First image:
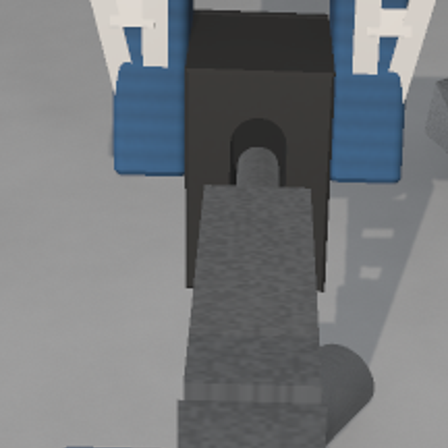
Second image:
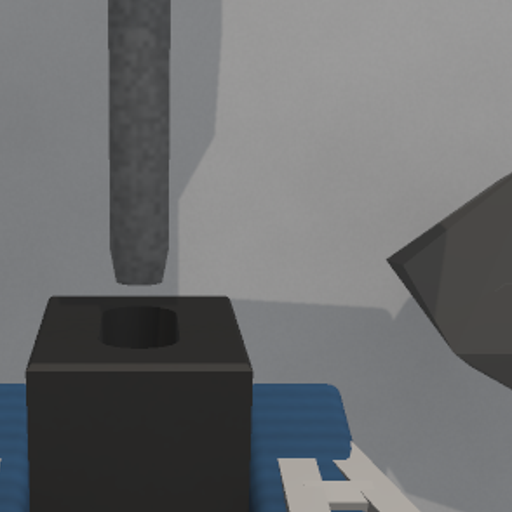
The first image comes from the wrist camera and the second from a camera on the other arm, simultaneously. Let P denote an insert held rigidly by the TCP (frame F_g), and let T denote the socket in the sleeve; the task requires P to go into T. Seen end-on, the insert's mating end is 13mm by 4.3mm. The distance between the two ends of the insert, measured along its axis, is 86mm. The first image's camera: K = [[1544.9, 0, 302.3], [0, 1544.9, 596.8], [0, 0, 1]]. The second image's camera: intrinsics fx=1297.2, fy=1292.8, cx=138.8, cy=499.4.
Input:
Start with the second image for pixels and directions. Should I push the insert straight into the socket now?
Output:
Yes. It's lined up and straight, so slide it straight in.
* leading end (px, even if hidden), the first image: (257, 199)
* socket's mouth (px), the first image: (257, 186)
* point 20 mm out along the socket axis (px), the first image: (255, 255)
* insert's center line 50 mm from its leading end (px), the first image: (252, 418)
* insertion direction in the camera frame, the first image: [-0.02, -0.56, 0.83]
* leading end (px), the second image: (139, 272)
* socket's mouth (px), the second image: (139, 326)
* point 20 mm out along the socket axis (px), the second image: (139, 56)
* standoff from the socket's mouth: 4.2 mm
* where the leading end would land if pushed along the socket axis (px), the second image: (139, 326)
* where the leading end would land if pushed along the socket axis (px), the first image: (257, 186)
